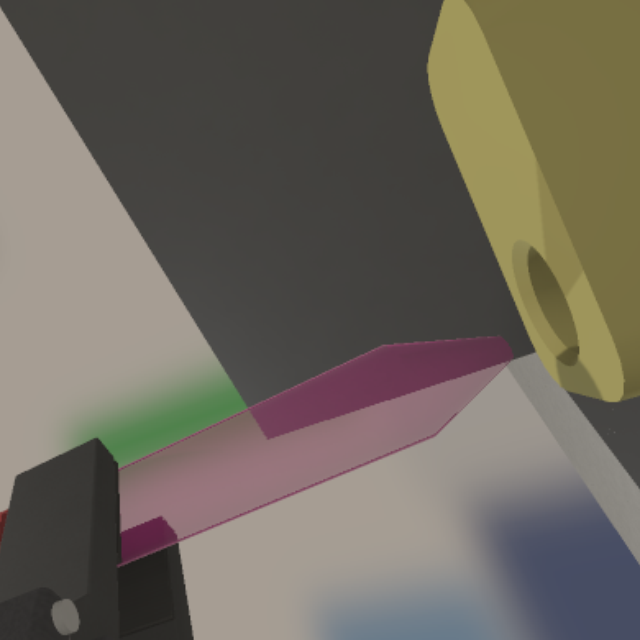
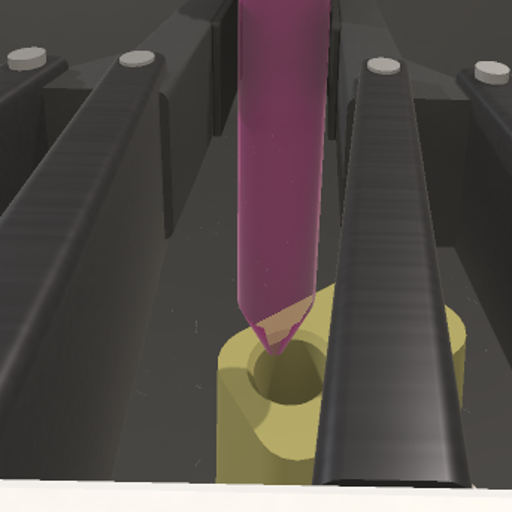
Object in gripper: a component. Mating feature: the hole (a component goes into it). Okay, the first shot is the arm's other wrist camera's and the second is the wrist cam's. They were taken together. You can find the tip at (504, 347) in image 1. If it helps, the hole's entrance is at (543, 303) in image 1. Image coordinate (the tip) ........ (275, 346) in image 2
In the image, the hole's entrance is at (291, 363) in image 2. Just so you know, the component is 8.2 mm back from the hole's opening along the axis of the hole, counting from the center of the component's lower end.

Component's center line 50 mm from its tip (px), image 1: (263, 453)
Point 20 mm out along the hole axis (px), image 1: (427, 344)
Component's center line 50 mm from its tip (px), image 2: (279, 194)
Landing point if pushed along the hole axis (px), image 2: (274, 373)
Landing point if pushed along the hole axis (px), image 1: (554, 331)
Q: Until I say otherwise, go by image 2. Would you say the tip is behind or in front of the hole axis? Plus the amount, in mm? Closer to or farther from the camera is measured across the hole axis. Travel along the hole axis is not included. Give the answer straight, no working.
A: In front, 3.0 mm
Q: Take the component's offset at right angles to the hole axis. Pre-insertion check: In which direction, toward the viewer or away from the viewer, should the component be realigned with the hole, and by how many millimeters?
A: Away from the viewer, 3.0 mm
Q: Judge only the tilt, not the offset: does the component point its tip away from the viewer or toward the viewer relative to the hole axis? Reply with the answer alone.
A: Away
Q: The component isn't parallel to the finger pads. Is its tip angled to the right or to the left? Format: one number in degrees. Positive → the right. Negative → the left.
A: -0.8
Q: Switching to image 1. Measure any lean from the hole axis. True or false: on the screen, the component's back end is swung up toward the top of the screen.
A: False
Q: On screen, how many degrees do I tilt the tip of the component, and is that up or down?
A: 5.8°, down
